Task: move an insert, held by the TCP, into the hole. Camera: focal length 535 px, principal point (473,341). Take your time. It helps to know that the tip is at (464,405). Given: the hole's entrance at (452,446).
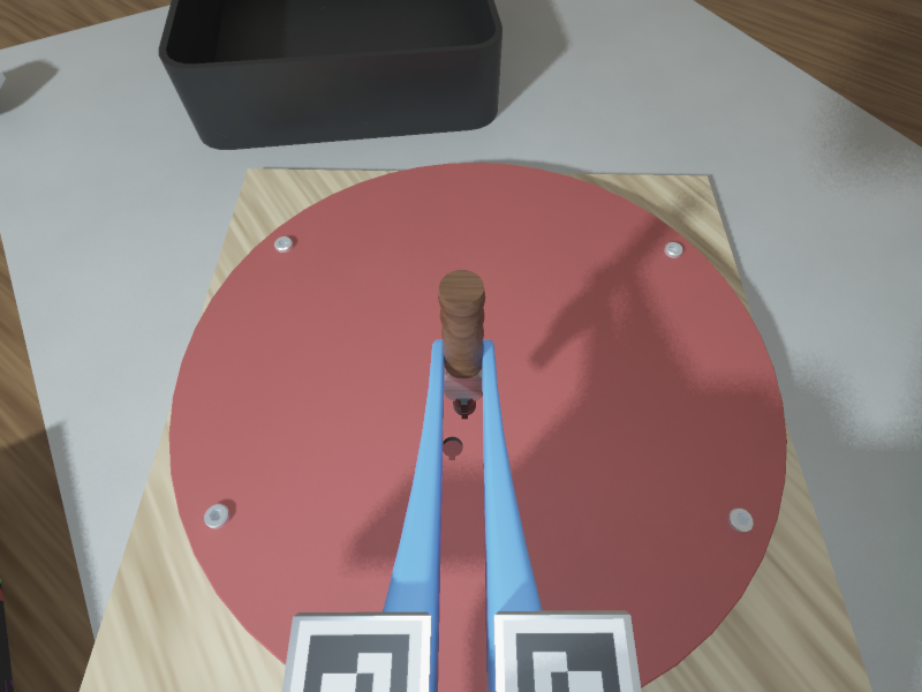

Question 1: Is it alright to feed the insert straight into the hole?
Not yet. Move the insert 3.0 mm to the left and 2.0 mm toward the viewer. Then push it straight in.
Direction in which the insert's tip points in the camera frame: [0.00, 0.52, 0.86]
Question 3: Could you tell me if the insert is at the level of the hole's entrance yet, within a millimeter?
No
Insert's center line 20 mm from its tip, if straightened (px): (465,361)
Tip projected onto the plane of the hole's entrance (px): (464,438)
